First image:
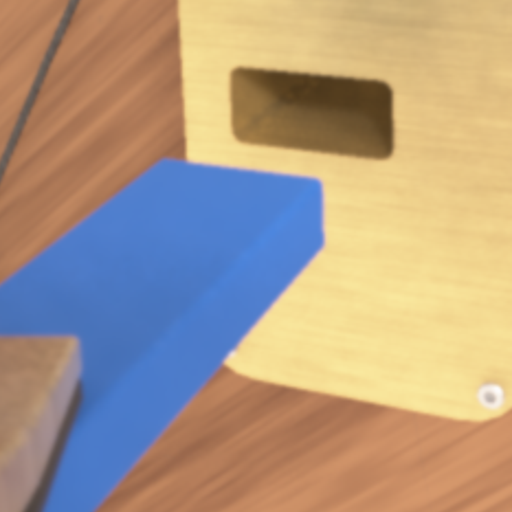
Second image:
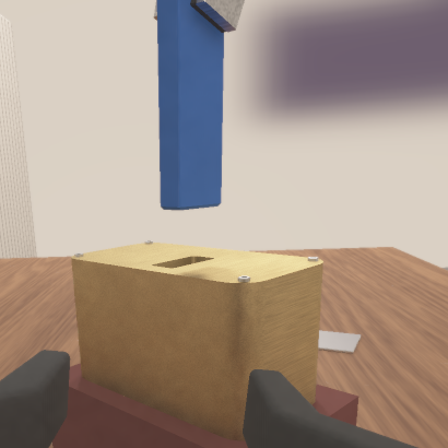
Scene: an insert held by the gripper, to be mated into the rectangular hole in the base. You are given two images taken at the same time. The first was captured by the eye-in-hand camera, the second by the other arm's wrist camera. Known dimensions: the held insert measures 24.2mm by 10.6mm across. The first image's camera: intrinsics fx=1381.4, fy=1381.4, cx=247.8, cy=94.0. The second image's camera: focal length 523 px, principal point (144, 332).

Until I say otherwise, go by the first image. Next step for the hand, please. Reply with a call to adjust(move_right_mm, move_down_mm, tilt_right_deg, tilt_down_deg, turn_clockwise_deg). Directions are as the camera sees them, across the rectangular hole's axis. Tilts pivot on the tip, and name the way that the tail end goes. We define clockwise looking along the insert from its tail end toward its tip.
adjust(0.9, -5.8, -1, -1, 0)
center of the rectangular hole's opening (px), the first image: (309, 112)
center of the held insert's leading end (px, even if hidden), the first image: (243, 200)
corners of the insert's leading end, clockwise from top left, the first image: (170, 163), (318, 182), (319, 238), (173, 217)
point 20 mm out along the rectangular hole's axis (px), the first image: (254, 158)
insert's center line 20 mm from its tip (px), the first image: (178, 261)
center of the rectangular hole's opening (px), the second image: (183, 261)
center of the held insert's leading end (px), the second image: (191, 207)
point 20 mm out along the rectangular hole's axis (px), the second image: (182, 210)
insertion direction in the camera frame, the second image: [0.05, 0.95, 0.30]
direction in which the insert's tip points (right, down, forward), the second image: [0.03, 0.95, 0.30]
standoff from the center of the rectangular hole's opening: 21.3 mm
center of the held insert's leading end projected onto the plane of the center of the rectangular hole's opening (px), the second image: (192, 263)
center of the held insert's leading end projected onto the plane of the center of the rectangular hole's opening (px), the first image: (303, 148)
